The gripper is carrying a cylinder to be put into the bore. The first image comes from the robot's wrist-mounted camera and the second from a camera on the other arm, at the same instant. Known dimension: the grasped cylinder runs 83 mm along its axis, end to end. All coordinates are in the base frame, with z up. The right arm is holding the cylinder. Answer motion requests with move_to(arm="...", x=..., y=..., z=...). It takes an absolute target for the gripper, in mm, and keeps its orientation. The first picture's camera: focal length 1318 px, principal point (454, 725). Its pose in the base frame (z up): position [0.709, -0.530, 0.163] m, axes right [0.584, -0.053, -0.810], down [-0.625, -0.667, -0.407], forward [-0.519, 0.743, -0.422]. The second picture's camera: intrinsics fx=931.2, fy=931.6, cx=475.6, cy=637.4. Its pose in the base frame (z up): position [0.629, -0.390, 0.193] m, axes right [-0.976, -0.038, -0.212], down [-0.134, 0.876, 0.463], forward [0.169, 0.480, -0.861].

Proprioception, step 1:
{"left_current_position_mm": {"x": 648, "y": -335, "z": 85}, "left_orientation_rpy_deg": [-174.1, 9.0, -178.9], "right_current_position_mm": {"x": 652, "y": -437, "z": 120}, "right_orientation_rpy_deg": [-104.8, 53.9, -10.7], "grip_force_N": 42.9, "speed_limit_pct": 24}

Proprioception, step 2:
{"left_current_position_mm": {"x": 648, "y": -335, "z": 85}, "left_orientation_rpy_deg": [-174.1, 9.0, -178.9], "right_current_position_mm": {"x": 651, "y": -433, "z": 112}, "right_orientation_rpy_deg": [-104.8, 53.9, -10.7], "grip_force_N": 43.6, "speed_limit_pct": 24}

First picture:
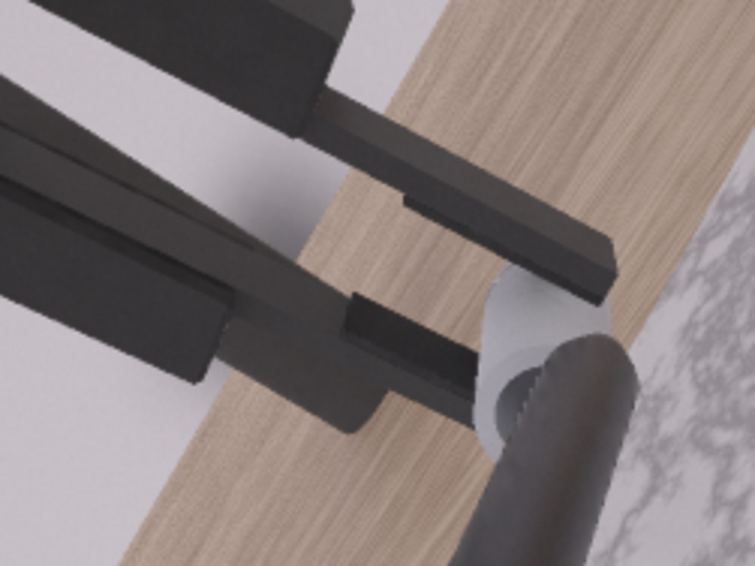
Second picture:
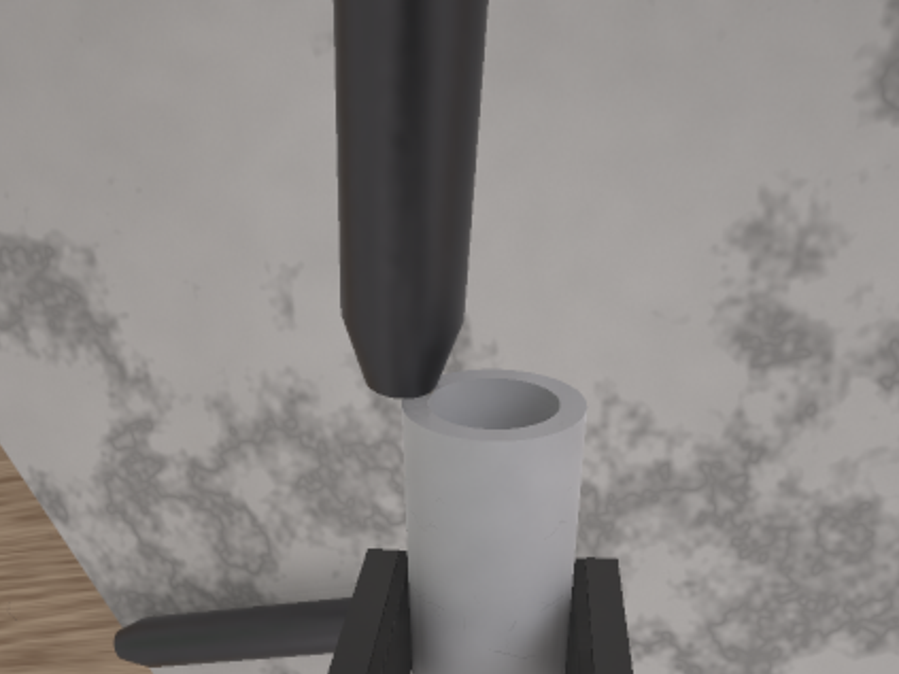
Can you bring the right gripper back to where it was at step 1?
move_to(arm="right", x=652, y=-437, z=120)
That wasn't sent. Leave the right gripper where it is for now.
move_to(arm="right", x=651, y=-433, z=112)
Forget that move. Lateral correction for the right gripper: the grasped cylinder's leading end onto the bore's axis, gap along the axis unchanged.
move_to(arm="right", x=640, y=-433, z=112)
